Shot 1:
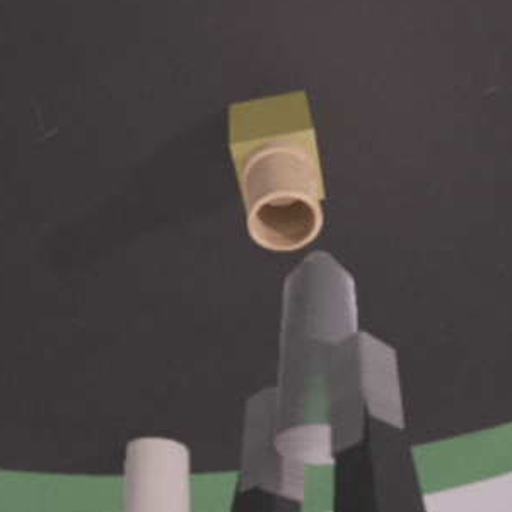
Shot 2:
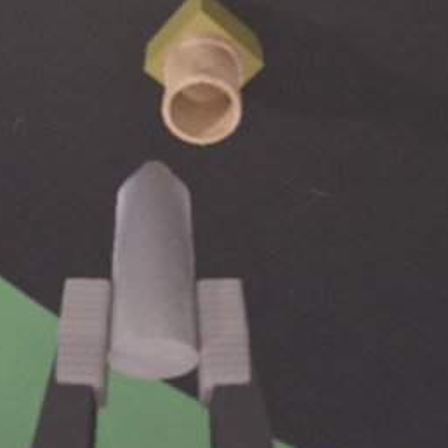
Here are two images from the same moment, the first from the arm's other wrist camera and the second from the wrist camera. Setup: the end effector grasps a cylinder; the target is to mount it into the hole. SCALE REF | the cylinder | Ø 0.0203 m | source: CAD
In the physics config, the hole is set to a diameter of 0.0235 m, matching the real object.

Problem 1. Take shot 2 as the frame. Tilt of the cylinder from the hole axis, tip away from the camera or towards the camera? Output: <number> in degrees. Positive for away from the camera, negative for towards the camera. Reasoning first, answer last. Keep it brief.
Tip at (154, 170)
50 mm back along its center line: (153, 311)
If it were straight, that would be at (131, 300)
The difference has a component of 9.4 px away from the camera
At about 2.55 px/mm, that's 9.4 / 2.55 = 3.7 mm
Its tail end leans asin(3.7 / 50) = 4° that way, so its tip points towards the camera
=> -4

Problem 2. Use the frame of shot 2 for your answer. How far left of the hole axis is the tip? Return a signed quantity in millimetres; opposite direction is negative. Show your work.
Tip at (154, 170), hole at (201, 111)
Gap along the axis ≈ 34.3 mm
Pushed straight in, it lands at (164, 111)
Its miss has a component of 37.6 px left
Scale that way ≈ 2.81 px/mm
Offset = 37.6 / 2.81 = 13.4 mm
=> 13.4

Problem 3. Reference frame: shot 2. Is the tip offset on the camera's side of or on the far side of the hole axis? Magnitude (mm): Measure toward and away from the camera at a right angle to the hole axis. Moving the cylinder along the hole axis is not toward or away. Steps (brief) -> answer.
Shot 2: tip at (154, 170), hole at (201, 111)
Shot 1: tip at (319, 260), hole at (284, 222)
Let g be the gap along the axis, d the offset away from shot 2's camera, and s the offset to the right in shot 2
s ≈ -13.4 mm
In shot 2 it looks 18.4 mm out along the axis: 0.52 g + 0.85 d + 0.06 s = 18.4
In shot 1 it looks 12.9 mm out along the axis: 0.61 g - 0.61 d + 0.51 s = 12.9
Solving: g = 34.1 mm, d = 1.7 mm
=> 1.7 mm to the far side

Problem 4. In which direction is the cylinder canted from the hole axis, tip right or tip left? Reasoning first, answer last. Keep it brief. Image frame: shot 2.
Tip at (154, 170)
50 mm back along its center line: (153, 311)
If it were straight, that would be at (131, 300)
The difference has a component of 22.8 px right
At about 4.31 px/mm, that's 22.8 / 4.31 = 5.3 mm
Its tail end leans asin(5.3 / 50) = 6° that way, so its tip points left
=> left
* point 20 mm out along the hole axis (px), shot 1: (289, 257)
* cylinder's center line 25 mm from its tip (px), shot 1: (319, 321)
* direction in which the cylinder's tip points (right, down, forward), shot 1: [0.00, -0.53, 0.85]
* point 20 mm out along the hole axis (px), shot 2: (200, 143)
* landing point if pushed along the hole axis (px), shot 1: (307, 197)

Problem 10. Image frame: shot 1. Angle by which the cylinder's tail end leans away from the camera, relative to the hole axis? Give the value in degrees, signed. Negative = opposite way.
0
